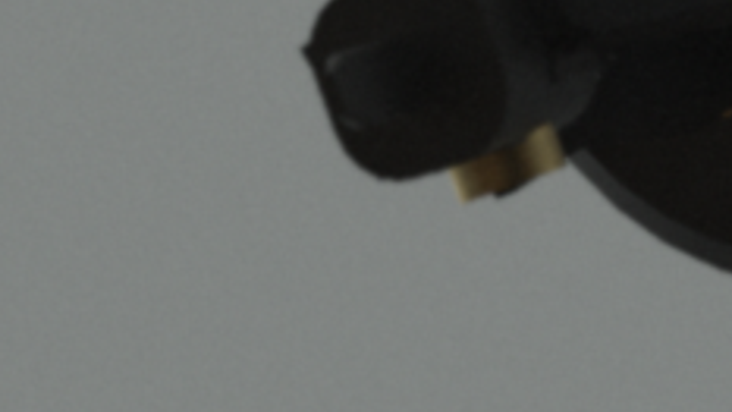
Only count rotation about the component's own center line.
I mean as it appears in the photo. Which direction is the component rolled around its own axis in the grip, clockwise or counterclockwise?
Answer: Clockwise
